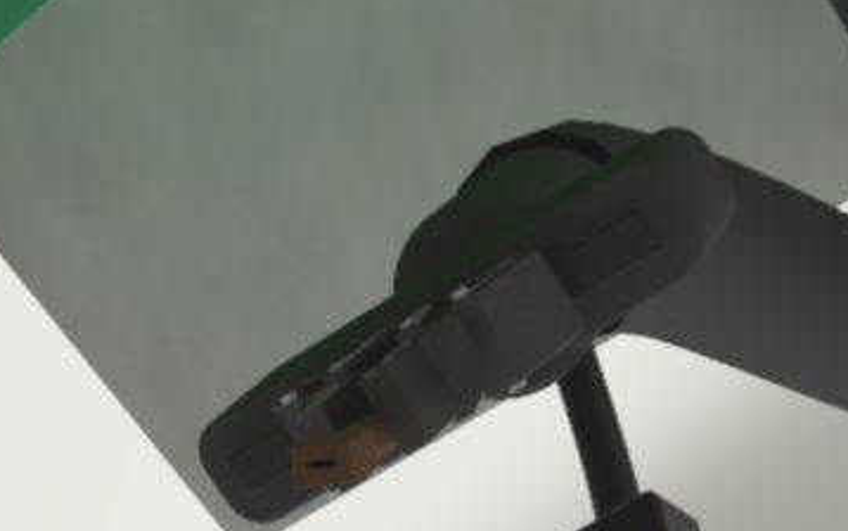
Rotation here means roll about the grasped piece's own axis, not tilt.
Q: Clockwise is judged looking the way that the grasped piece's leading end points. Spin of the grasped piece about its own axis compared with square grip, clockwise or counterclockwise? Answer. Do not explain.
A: counterclockwise

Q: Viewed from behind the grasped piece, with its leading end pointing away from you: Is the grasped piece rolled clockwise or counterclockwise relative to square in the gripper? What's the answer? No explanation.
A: counterclockwise

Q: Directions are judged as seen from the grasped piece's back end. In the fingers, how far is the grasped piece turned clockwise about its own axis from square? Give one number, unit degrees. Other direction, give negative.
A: -23
